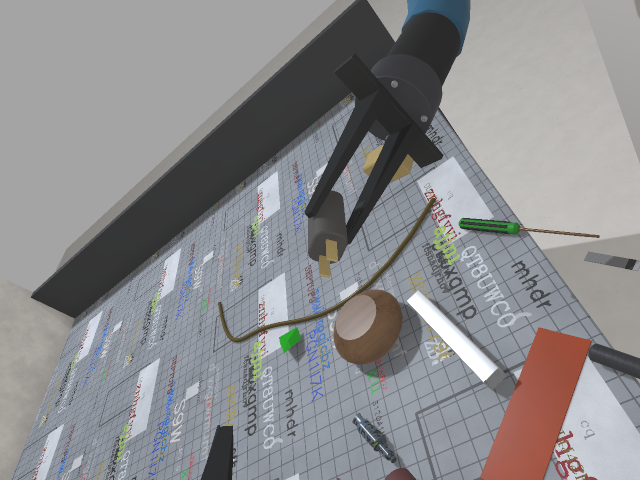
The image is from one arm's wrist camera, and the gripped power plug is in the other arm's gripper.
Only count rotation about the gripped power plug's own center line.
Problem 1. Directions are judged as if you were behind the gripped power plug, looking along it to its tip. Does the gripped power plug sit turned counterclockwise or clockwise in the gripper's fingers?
Clockwise
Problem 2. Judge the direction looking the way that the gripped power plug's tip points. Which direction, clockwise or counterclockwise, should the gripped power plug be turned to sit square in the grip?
Counterclockwise
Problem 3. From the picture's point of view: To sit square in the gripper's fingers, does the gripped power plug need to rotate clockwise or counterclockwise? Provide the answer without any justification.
Clockwise
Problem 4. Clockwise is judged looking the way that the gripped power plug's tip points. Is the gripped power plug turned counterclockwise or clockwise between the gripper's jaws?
Clockwise
